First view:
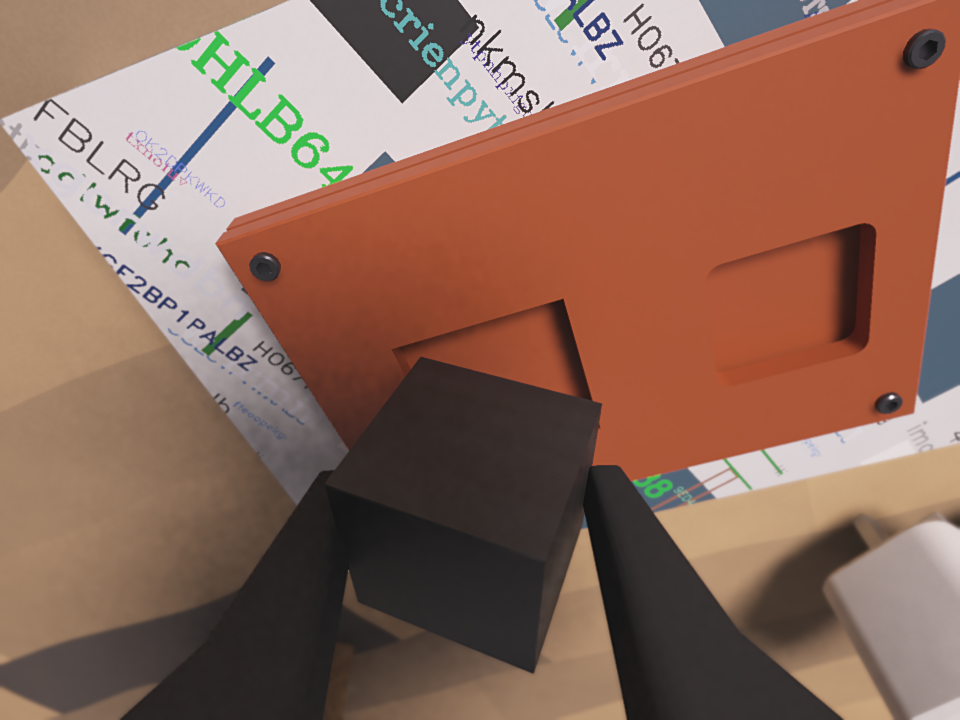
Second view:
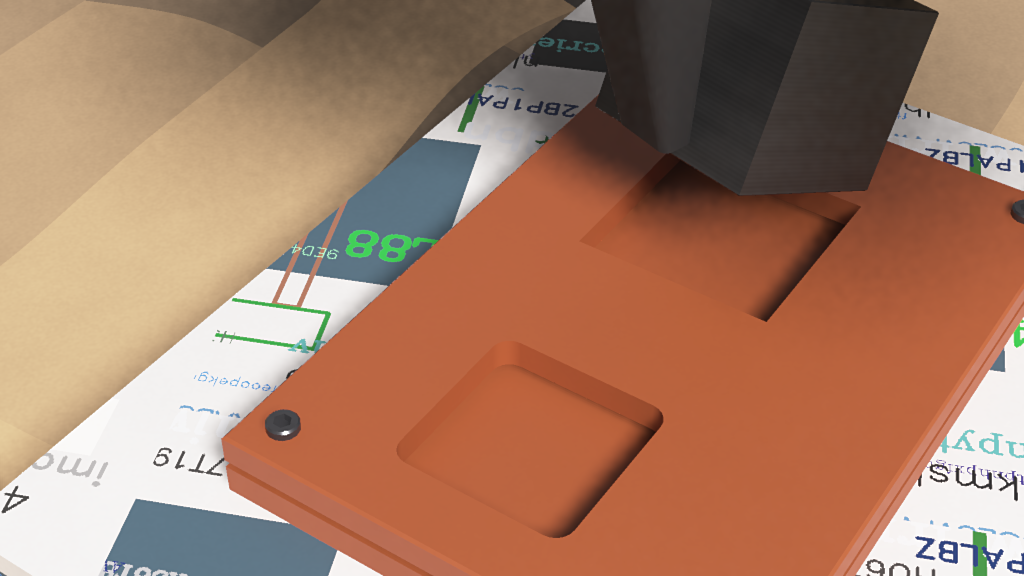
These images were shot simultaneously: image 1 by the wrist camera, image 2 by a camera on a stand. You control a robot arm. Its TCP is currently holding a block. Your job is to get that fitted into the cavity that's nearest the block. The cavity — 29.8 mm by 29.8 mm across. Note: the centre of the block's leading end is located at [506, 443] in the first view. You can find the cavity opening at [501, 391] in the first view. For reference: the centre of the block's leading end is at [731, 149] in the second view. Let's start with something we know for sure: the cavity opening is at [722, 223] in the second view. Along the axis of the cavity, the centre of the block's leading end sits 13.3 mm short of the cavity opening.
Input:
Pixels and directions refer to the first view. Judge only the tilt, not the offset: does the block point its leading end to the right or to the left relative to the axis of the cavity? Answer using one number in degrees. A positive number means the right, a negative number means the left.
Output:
24

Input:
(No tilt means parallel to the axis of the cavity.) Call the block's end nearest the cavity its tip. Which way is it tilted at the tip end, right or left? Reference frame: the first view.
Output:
right

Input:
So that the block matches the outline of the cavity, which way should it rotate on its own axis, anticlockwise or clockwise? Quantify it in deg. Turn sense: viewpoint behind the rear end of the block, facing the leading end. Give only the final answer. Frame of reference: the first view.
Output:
Anticlockwise, 18°

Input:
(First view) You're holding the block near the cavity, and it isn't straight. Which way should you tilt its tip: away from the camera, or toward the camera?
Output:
away
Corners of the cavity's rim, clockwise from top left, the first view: [391, 349], [563, 298], [600, 428], [451, 466]
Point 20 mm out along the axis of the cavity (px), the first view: [509, 474]
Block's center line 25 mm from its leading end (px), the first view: [439, 576]
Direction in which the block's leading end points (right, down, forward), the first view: [0.38, -0.60, 0.71]
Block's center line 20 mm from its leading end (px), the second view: [781, 13]
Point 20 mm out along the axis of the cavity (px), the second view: [735, 110]
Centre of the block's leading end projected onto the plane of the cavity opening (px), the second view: [722, 223]
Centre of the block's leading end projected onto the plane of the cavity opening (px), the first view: [501, 391]

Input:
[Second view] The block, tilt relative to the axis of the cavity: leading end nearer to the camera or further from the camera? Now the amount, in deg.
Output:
Nearer, 21°
